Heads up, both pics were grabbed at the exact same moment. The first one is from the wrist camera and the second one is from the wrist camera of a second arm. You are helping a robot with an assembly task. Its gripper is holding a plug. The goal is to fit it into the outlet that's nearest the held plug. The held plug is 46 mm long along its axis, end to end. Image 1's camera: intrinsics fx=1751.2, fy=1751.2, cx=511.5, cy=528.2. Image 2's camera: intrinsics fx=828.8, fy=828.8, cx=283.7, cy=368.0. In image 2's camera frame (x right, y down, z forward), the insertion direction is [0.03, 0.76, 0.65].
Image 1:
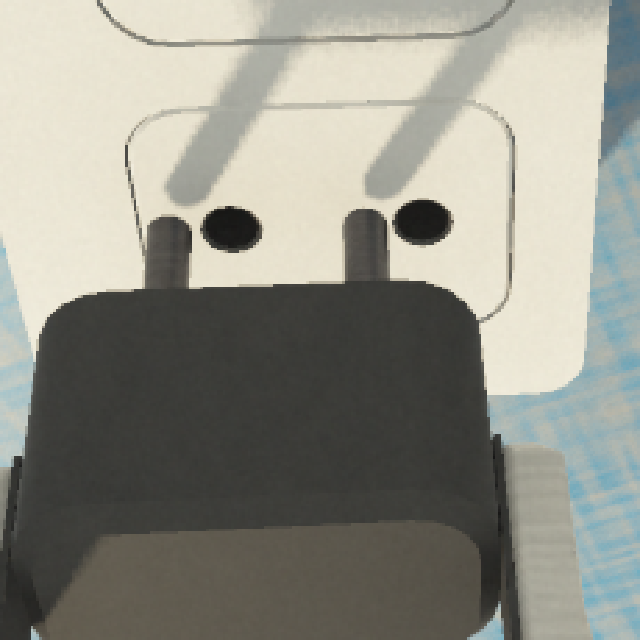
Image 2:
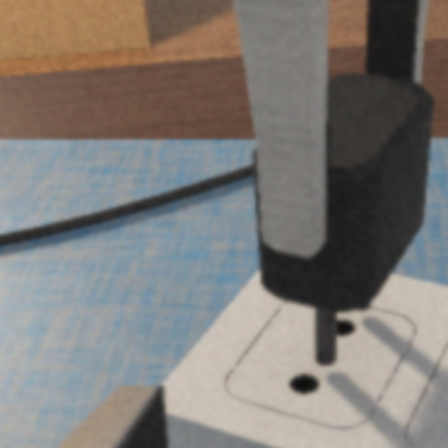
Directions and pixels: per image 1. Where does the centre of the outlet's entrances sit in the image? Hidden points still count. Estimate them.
(327, 226)

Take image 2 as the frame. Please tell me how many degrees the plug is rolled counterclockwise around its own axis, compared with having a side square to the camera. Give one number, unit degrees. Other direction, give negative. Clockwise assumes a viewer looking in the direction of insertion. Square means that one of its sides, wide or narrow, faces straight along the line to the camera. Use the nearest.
-21

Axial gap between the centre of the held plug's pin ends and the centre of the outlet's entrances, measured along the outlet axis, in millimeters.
1.9 mm

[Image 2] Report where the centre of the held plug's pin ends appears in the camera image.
(344, 332)

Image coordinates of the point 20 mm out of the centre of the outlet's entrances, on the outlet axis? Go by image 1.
(330, 369)

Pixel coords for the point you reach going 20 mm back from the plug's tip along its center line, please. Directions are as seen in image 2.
(345, 248)

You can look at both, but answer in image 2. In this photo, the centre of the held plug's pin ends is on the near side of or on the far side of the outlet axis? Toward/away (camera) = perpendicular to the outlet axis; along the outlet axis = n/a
far side

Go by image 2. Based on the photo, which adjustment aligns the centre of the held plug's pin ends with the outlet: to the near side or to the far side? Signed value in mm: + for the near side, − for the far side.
4.5

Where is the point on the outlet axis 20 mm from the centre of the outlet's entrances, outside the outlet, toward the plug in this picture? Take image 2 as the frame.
(323, 271)

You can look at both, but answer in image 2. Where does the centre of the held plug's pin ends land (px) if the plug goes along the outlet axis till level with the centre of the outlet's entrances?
(343, 340)

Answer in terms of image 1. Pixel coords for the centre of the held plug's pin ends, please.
(267, 225)

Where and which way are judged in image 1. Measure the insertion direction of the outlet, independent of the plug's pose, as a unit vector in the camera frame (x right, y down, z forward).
[-0.08, -0.77, 0.63]

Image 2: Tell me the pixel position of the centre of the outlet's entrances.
(323, 354)

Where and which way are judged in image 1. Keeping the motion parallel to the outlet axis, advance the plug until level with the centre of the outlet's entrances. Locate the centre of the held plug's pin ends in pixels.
(267, 212)

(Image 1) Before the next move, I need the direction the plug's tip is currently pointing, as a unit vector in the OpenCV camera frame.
[-0.08, -0.77, 0.63]

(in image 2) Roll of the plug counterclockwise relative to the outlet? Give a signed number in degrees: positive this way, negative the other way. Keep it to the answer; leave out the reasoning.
0
